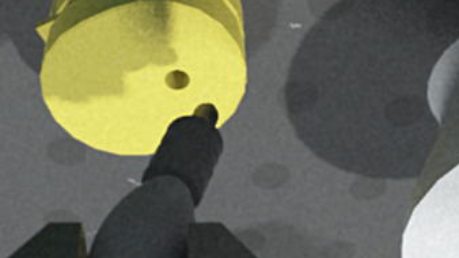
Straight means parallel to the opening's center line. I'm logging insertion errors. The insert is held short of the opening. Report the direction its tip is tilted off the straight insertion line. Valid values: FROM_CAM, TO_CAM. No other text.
FROM_CAM
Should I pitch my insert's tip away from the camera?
No.
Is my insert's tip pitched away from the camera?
Yes.
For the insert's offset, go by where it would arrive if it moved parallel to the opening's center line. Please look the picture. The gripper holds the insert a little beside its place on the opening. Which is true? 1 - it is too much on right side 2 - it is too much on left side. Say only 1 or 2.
1
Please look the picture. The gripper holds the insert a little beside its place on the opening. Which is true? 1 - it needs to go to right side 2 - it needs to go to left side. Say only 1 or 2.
2
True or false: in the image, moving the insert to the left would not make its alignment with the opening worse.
True
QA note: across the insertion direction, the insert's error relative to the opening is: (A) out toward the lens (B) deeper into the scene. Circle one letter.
A
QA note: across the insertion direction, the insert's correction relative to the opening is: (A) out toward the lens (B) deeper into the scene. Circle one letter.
B
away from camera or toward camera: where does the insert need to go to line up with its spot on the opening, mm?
away from camera, 4 mm
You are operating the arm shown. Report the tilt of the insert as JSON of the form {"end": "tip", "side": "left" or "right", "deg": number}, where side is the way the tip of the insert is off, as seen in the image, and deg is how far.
{"end": "tip", "side": "right", "deg": 15}
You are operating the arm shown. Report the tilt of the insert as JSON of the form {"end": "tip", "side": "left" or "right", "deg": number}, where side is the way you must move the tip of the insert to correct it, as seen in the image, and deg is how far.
{"end": "tip", "side": "left", "deg": 15}
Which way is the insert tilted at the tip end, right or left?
Right
